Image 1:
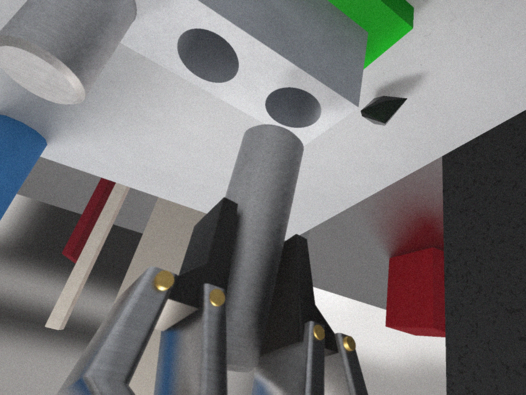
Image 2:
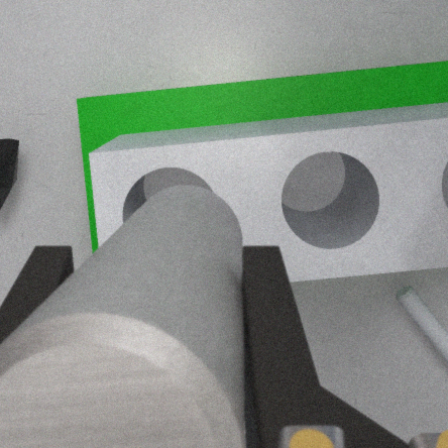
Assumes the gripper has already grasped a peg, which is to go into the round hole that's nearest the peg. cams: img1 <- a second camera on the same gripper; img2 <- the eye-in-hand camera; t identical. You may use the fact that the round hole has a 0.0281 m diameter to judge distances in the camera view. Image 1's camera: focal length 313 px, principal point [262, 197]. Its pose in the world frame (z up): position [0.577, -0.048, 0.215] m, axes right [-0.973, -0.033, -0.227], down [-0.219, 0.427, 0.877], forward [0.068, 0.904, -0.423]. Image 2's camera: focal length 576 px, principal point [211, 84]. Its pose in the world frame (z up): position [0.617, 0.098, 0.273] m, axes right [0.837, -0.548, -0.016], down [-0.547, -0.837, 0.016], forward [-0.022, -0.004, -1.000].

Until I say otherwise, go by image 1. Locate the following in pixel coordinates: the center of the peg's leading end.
[274, 140]
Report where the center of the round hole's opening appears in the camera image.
[292, 109]
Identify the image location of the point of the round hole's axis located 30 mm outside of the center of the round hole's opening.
[280, 159]
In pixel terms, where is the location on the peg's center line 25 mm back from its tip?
[261, 189]
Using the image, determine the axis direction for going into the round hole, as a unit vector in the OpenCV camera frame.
[0.23, -0.88, 0.42]
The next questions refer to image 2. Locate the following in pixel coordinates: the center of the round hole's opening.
[171, 215]
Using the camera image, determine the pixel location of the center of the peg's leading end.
[186, 240]
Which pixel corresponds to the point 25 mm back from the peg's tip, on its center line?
[174, 268]
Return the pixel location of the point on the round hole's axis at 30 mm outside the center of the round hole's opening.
[160, 246]
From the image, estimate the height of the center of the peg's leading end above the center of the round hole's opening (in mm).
23
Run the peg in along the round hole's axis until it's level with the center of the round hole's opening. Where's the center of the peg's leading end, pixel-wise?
[191, 217]
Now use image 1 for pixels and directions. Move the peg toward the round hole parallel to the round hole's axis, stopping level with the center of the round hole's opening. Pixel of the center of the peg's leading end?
[284, 102]
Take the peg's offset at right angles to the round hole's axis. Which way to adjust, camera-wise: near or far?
Far.
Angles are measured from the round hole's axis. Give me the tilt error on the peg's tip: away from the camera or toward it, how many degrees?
Toward the camera, 4°
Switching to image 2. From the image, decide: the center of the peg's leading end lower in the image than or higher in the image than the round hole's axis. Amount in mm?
0 mm
